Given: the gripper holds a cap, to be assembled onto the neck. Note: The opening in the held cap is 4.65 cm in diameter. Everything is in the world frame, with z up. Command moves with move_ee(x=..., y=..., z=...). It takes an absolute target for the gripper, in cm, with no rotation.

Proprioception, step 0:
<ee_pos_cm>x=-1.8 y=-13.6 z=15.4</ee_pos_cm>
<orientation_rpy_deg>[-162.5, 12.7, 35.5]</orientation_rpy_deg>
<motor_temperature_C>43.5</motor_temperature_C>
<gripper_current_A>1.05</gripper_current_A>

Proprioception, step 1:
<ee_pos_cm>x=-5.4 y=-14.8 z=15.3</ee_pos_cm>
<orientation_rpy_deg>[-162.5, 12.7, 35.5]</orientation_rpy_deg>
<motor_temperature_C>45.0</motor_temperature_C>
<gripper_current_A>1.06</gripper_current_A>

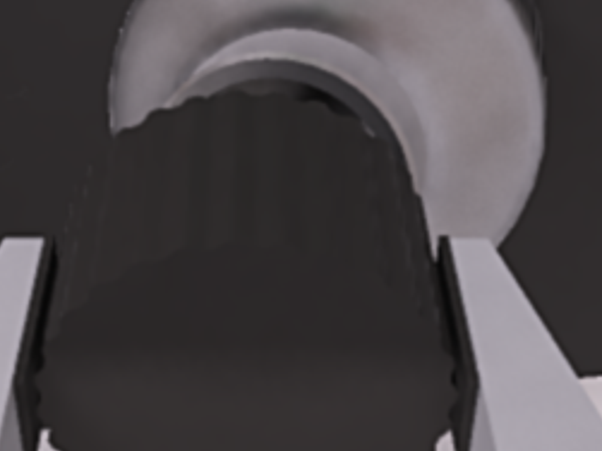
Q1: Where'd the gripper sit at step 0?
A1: x=-1.8 y=-13.6 z=15.4
